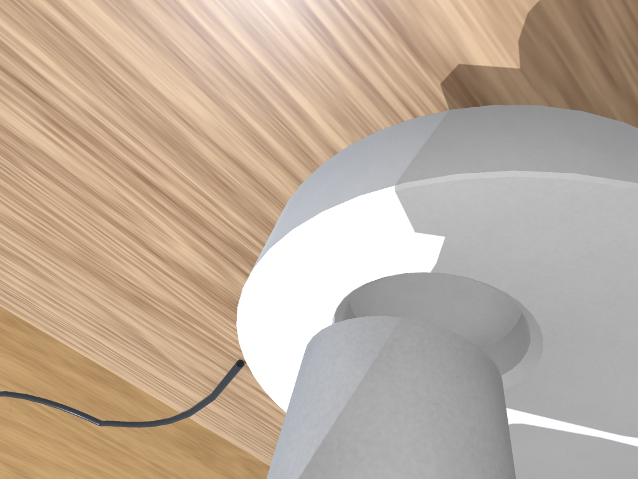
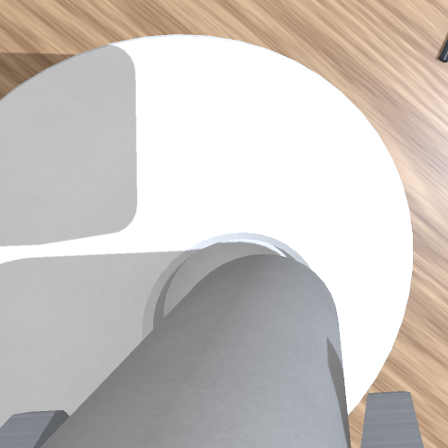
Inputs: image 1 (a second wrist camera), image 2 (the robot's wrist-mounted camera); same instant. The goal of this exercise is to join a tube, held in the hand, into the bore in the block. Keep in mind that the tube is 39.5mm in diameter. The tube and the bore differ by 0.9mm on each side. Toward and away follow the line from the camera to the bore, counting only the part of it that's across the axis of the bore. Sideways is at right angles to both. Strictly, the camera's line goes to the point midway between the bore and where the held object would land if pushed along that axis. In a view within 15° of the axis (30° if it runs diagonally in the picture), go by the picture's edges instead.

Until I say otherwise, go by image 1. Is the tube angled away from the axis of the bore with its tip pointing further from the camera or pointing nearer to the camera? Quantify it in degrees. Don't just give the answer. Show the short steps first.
If it were straight, the tube would be seen about 59° from end-on
It's seen about 59° from end-on
Its rear end leans 59 - 59 = 0°
Answer: 0°

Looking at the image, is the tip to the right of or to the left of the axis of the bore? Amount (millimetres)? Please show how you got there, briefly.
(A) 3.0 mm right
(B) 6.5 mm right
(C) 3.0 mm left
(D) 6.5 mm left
Tip at (396, 379), bore at (429, 344)
Gap along the axis ≈ 11.2 mm
Pushed straight in, it lands at (400, 334)
Its miss has a component of 29.5 px to the left
Scale that way ≈ 4.57 px/mm
Offset = 29.5 / 4.57 = 6.5 mm
Answer: D

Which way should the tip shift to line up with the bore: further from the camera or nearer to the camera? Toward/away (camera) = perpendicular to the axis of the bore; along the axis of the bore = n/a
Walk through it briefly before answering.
Image 1: tip at (396, 379), bore at (429, 344)
Image 2: tip at (258, 334), bore at (236, 318)
Let g be the gap along the axis, d the offset away from image 1's camera, and s the offset to the right in image 1
s ≈ -6.5 mm
In image 1 it looks 7.5 mm out along the axis: 0.81 g + 0.59 d + 0.03 s = 7.5
In image 2 it looks 1.4 mm out along the axis: 0.29 g - 0.77 d + 0.57 s = 1.4
Solving: g = 11.2 mm, d = -2.4 mm
Answer: Further
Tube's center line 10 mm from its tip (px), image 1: (392, 427)
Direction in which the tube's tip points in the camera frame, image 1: [0.23, -0.63, 0.74]
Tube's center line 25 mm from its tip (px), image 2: (244, 372)
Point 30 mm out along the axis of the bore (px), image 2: (215, 358)
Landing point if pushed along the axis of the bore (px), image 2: (262, 321)
